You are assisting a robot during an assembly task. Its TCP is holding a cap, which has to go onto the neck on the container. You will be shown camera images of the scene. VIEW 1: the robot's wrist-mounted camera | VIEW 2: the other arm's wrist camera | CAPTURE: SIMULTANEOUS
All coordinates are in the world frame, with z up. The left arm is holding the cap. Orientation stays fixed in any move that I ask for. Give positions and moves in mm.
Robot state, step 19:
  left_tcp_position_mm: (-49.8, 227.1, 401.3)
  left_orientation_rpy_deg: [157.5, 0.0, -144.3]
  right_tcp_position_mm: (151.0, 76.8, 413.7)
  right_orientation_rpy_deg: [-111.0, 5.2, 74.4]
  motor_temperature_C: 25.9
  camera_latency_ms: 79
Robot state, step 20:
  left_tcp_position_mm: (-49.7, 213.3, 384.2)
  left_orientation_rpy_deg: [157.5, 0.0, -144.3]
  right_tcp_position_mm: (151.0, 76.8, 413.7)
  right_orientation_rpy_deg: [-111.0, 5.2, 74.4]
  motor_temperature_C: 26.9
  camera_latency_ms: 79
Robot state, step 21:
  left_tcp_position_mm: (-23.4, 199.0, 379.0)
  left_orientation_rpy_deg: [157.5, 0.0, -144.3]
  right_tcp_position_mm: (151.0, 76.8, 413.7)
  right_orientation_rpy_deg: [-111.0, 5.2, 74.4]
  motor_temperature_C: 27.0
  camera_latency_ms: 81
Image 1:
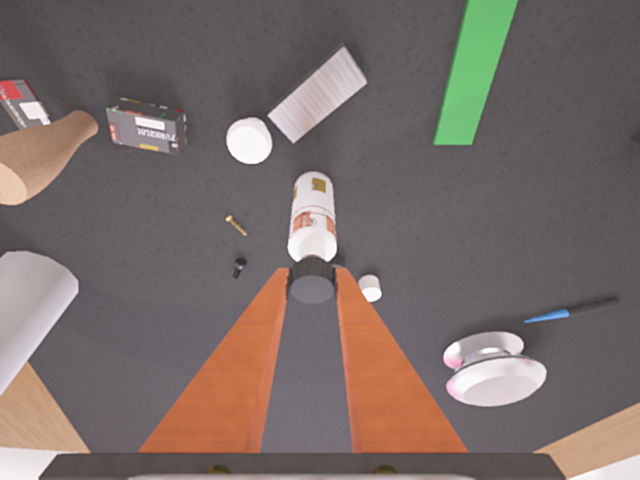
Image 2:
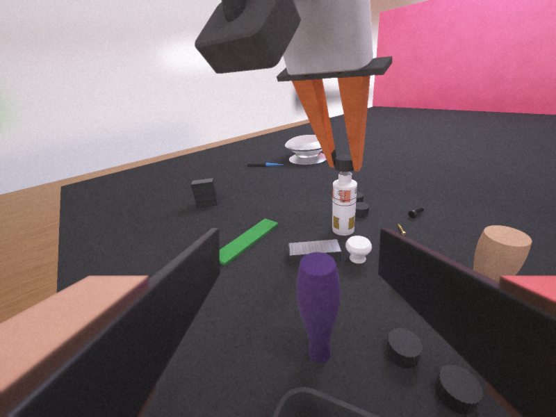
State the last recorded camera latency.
81 ms

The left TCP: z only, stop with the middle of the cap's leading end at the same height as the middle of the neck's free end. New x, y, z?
(-23.4, 199.0, 372.8)

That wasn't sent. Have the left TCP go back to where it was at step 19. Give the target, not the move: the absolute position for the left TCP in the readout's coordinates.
(-49.8, 227.1, 401.3)
